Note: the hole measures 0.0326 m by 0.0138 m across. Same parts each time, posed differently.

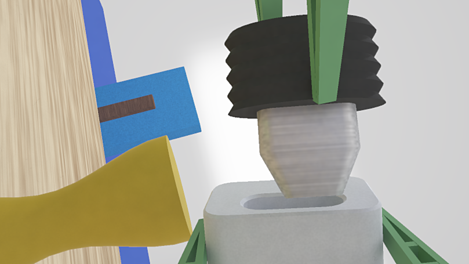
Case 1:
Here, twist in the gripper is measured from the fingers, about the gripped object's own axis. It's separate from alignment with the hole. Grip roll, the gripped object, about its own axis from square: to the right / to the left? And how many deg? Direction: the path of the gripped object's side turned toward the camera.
Left, 25 deg
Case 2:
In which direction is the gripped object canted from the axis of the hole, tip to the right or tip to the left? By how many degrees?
Right, 2 deg
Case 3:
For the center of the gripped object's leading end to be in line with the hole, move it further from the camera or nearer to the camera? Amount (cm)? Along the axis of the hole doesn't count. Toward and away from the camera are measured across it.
Further, 2.0 cm

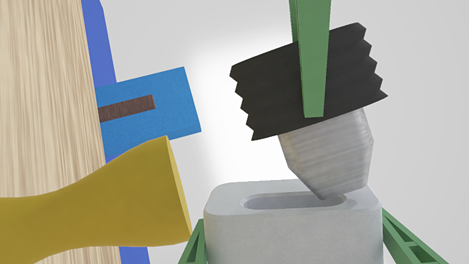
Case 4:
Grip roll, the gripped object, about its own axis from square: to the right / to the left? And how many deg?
Right, 5 deg
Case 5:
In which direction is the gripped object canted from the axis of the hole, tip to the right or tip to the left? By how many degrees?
Right, 15 deg

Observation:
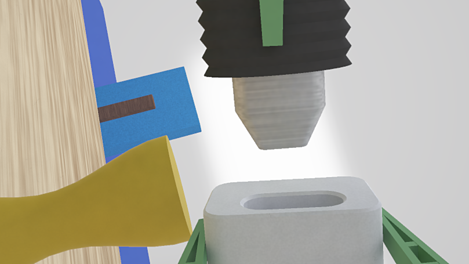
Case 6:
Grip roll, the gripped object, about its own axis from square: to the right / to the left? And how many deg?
Right, 3 deg
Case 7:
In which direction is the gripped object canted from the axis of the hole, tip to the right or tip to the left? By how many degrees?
0 deg
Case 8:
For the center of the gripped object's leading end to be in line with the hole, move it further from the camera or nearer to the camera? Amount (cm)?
0.0 cm

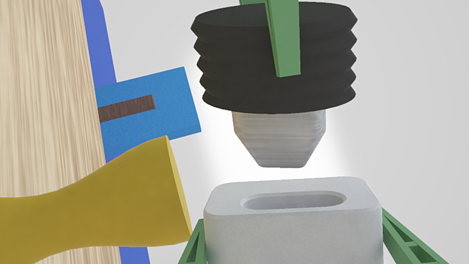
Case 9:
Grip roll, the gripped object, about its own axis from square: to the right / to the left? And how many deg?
Left, 22 deg
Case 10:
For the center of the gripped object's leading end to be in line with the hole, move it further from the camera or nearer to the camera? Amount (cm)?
0.0 cm

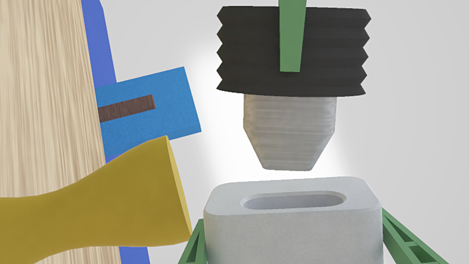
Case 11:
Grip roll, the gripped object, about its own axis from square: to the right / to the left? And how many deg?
0 deg
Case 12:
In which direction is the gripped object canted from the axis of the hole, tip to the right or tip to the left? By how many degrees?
Left, 6 deg
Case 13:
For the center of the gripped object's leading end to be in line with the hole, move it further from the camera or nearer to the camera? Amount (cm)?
Further, 0.3 cm

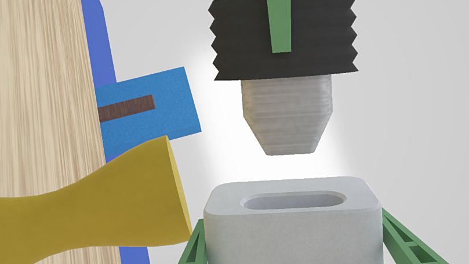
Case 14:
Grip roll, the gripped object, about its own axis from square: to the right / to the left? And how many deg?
0 deg
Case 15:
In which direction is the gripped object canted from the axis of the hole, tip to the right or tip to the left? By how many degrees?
0 deg
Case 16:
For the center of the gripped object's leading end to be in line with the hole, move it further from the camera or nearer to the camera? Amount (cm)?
0.0 cm

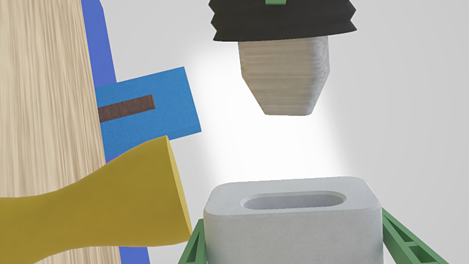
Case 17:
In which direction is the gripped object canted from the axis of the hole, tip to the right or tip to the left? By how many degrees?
Right, 2 deg

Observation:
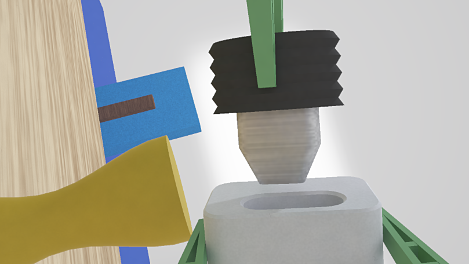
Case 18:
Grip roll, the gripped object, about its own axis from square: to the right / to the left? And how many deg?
Left, 4 deg
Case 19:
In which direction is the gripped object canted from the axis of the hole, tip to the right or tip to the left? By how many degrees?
Right, 1 deg
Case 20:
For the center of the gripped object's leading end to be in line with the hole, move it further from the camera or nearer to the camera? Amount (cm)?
Nearer, 0.8 cm
